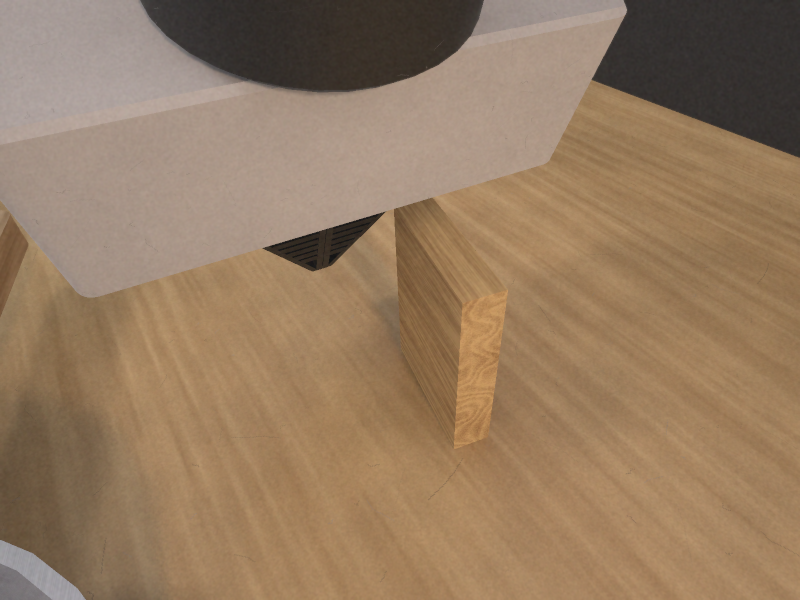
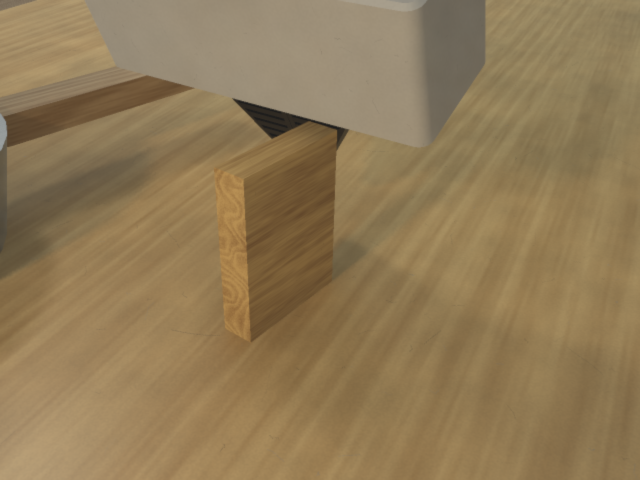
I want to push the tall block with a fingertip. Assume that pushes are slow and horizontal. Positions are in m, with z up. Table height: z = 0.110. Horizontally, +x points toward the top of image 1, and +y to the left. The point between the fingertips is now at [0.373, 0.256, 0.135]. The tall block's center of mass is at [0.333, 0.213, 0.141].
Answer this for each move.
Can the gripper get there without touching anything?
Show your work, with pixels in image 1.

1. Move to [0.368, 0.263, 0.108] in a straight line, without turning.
Path of the gripper's tip: [320, 264] to [309, 325]
Height above the table: 0.025 m to -0.002 m
After 0.006 m, the body of the gripper hits the tall block at [393, 206].
Answer: No.
